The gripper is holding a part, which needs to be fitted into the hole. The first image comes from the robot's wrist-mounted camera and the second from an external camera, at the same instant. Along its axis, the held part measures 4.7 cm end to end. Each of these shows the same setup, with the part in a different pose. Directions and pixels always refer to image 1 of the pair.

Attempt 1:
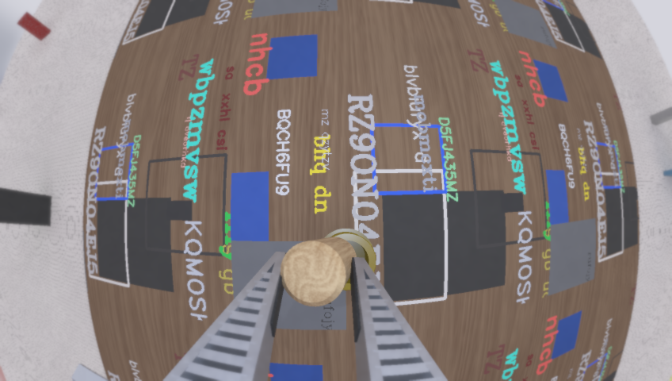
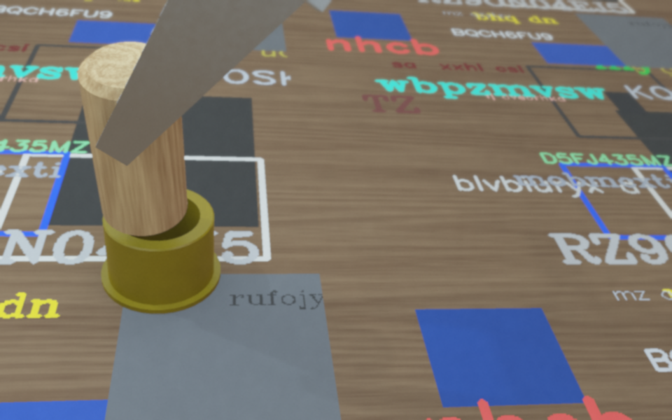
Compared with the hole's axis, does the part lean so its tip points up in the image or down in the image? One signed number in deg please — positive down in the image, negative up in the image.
1.2
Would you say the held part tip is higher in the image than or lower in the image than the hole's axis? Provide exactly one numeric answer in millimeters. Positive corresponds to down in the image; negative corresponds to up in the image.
-2.7
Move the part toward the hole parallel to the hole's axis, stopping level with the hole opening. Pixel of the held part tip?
[334, 257]
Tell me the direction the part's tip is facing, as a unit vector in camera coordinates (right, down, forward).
[0.16, 0.14, 0.98]

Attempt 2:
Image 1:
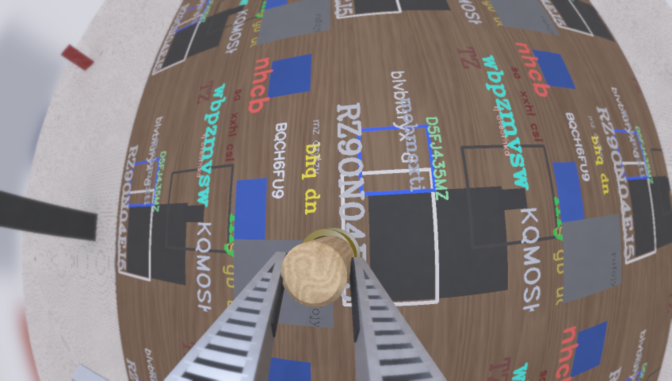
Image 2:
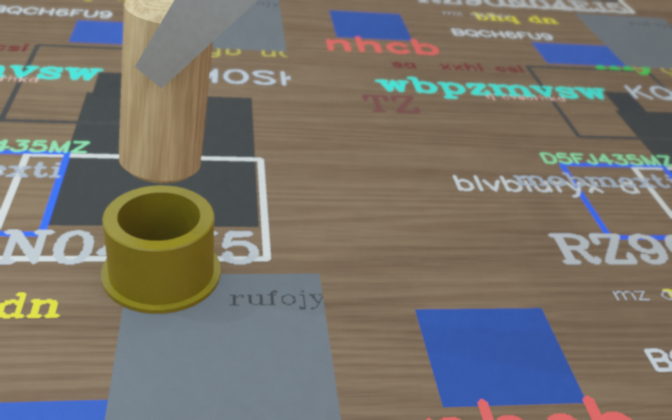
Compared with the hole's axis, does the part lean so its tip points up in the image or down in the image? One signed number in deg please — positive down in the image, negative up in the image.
-5.2
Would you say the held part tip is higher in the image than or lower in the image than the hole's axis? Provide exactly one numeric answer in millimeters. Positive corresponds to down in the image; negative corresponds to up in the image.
0.1
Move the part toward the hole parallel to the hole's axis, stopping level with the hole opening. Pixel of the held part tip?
[336, 256]
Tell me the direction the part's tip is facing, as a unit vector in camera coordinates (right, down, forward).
[0.13, 0.12, 0.98]

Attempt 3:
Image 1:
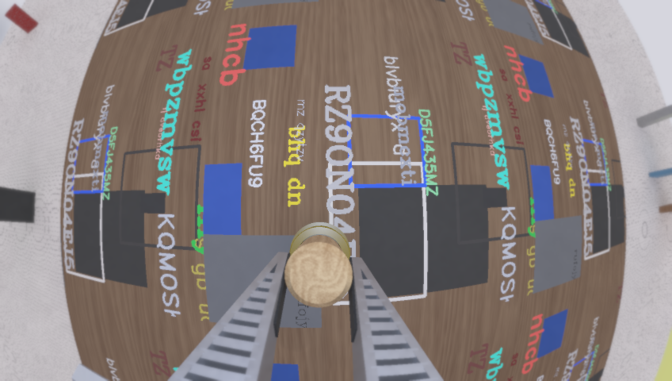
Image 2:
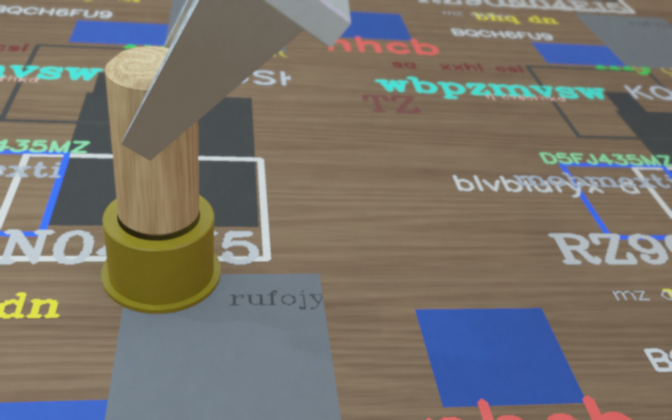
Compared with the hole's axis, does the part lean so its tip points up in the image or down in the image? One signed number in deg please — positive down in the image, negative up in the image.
0.0
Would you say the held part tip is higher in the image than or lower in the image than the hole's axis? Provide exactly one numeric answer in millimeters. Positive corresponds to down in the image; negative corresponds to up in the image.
0.0
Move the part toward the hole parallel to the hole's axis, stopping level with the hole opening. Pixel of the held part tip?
[319, 256]
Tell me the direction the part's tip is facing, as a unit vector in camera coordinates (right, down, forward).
[-0.05, 0.11, 0.99]

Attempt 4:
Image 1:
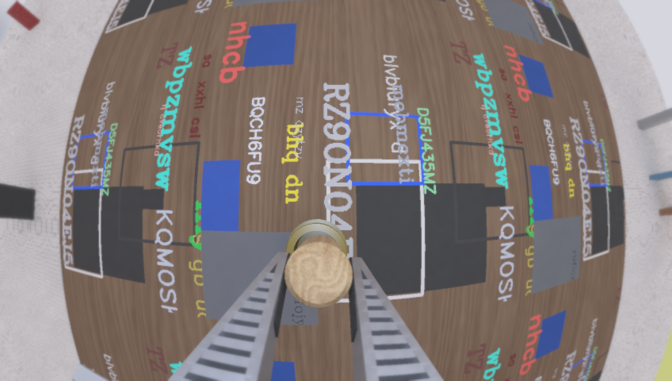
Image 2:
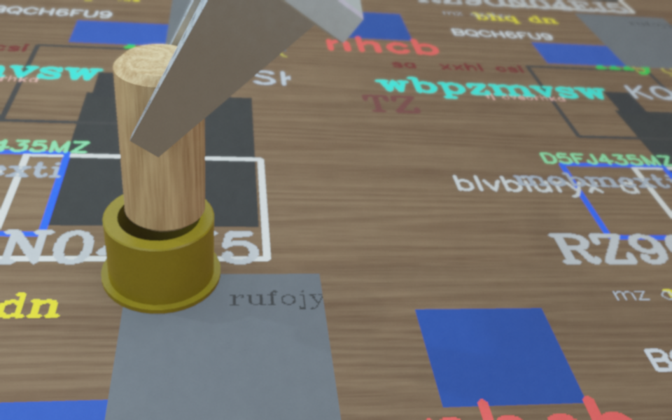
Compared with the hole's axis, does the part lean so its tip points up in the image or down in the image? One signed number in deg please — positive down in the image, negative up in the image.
0.0
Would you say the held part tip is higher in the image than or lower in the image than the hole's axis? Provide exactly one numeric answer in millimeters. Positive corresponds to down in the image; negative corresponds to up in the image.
1.7
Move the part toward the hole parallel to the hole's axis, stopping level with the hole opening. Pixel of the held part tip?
[319, 256]
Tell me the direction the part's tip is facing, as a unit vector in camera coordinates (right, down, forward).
[-0.05, 0.11, 0.99]
